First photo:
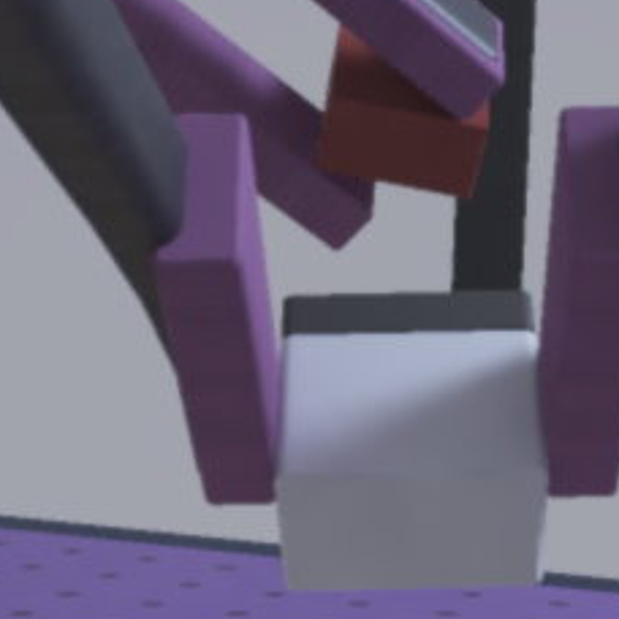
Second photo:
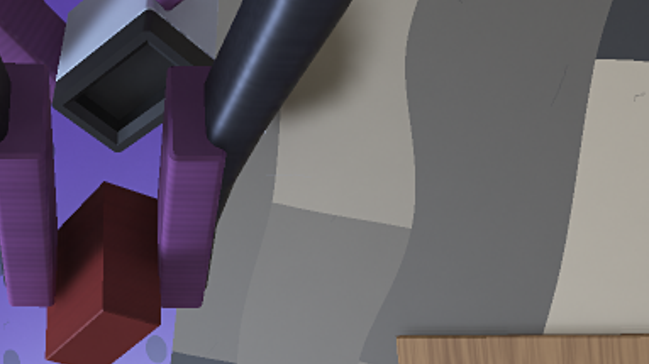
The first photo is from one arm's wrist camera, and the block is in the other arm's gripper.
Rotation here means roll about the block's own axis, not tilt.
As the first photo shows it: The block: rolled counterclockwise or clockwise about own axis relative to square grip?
Counterclockwise
